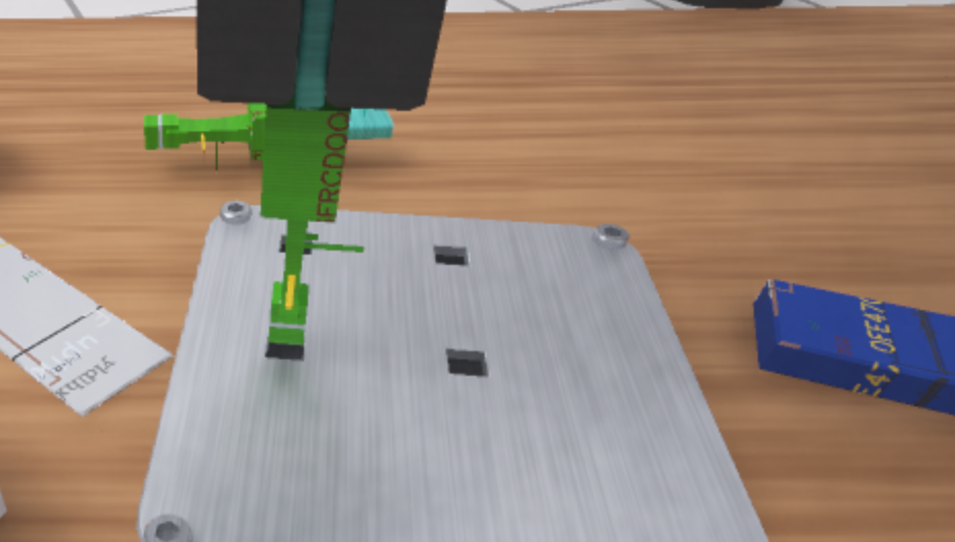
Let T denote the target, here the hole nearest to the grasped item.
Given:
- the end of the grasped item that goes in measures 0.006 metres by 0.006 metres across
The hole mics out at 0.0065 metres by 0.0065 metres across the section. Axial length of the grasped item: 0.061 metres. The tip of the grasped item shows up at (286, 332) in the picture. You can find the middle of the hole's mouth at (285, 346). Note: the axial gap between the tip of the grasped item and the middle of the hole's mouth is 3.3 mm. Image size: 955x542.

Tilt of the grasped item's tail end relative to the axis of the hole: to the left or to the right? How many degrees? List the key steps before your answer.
Leading end at (286, 332)
50 mm back along its center line: (316, 28)
If it were straight, that would be at (316, 28)
The difference has a component of 0.0 px to the right
At about 8.0 px/mm, that's 0.0 / 8.0 = 0.0 mm
Its tail end leans asin(0.0 / 50) = 0° that way
=> 0 deg
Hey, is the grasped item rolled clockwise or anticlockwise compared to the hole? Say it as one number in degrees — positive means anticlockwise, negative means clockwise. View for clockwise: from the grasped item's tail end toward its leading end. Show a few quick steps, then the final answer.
Across its leading end, its midline runs from (269, 331) to (303, 334)
Matched to the hole, that would run from (269, 331) to (303, 334)
So it's rolled about 0°
=> 0
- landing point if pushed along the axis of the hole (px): (285, 346)
